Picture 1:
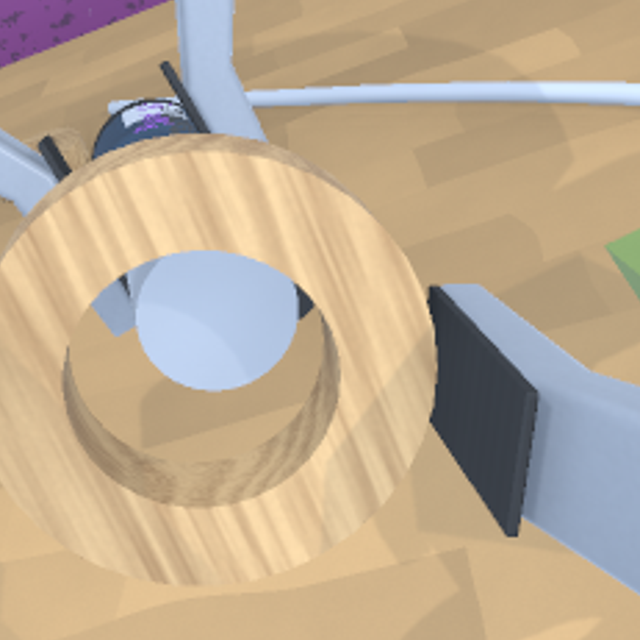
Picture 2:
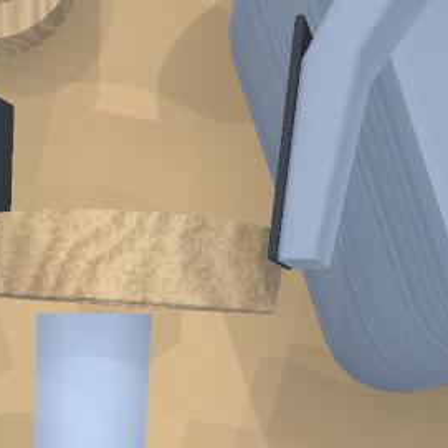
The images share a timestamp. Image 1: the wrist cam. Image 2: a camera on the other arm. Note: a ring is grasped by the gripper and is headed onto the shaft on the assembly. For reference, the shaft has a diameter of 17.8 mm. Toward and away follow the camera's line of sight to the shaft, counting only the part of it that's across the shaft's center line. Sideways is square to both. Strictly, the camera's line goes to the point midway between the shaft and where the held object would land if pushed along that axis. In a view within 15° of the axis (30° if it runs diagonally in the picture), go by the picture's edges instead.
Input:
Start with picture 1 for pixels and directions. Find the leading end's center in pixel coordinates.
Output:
[195, 347]

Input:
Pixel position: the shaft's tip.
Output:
[217, 315]

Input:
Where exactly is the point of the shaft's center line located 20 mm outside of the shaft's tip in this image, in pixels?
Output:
[246, 384]

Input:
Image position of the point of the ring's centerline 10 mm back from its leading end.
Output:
[200, 383]

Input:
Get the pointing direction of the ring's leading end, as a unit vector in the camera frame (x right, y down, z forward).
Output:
[0.03, -0.34, 0.94]

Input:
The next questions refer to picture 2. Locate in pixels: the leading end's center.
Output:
[117, 304]

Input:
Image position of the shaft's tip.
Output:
[93, 314]

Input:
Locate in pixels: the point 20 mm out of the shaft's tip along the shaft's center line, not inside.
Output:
[98, 174]

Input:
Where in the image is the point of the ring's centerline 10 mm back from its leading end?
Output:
[124, 236]

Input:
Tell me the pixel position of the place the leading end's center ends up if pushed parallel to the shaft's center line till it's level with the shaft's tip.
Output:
[117, 314]

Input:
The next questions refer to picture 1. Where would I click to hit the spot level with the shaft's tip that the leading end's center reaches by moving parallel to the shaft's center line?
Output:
[193, 342]

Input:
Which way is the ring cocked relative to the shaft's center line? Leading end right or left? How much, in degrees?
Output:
Right, 3.5°

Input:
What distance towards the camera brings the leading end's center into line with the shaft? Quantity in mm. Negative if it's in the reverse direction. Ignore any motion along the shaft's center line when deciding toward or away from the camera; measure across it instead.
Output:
2

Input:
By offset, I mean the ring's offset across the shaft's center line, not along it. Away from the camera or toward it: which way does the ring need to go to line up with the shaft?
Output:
toward

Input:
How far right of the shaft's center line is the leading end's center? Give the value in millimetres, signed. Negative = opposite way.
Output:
-3

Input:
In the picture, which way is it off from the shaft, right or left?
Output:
left
